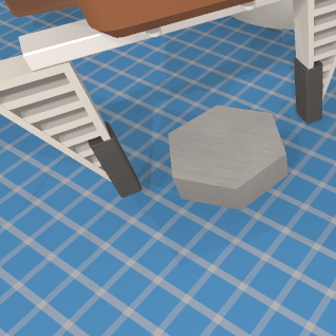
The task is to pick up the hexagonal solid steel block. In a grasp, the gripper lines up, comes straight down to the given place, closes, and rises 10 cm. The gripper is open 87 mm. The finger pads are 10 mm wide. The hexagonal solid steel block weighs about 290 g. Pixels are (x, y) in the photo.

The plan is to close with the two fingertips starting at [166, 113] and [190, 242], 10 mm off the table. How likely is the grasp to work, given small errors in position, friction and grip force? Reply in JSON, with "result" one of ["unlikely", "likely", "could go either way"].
{"result": "could go either way"}
